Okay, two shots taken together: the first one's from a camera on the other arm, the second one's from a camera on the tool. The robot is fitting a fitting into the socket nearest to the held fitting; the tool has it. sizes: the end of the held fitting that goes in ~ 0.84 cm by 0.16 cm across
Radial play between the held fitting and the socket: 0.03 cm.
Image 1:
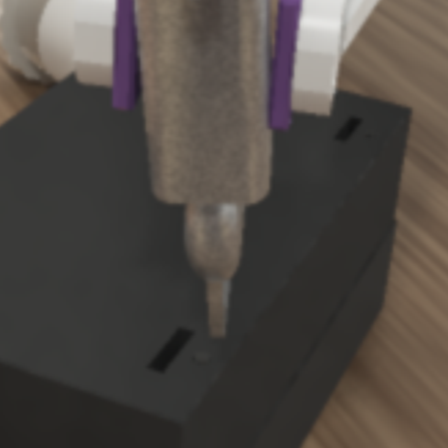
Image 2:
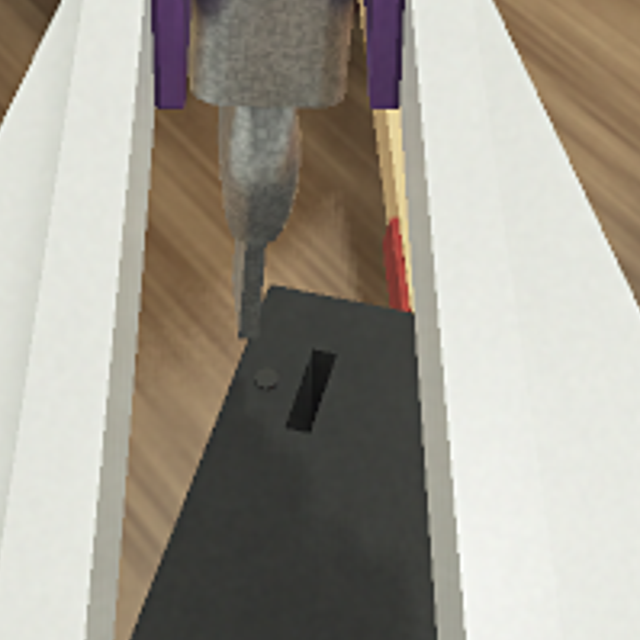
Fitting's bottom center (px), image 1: (220, 310)
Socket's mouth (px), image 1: (171, 349)
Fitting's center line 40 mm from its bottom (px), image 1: (206, 19)
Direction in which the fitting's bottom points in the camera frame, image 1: [-0.01, 0.74, 0.67]
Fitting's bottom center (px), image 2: (244, 310)
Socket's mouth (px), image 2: (311, 390)
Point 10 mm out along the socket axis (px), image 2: (312, 305)
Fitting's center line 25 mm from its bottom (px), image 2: (266, 36)
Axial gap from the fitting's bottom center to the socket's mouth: 8 mm
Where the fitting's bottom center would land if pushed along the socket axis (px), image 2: (245, 375)
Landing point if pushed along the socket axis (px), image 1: (215, 364)

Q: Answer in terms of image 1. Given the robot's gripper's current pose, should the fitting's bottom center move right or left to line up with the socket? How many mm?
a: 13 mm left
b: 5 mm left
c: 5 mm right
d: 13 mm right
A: b

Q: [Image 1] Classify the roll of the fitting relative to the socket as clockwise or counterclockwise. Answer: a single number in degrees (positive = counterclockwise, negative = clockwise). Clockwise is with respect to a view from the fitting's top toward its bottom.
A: +20

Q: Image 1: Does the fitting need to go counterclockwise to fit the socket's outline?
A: No

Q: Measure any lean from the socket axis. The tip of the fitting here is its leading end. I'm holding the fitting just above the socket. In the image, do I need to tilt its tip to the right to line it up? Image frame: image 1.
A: No

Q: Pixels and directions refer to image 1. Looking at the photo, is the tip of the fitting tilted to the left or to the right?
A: To the right.

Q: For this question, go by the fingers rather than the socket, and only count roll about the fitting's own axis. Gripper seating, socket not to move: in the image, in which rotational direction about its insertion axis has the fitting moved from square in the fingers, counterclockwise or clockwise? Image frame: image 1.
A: Counterclockwise

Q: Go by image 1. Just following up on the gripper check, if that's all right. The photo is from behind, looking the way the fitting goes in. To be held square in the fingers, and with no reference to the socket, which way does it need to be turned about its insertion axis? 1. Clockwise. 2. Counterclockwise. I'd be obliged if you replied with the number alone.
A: 1

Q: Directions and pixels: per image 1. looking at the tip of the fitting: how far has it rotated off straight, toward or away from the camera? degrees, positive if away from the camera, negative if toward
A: +12°

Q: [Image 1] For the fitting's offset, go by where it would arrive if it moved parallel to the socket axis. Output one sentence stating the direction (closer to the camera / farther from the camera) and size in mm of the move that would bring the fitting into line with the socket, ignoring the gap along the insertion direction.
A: Move it 2 mm farther from the camera.

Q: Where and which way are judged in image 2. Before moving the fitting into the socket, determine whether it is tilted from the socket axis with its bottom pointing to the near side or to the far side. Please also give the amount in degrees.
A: Near side, 12 degrees
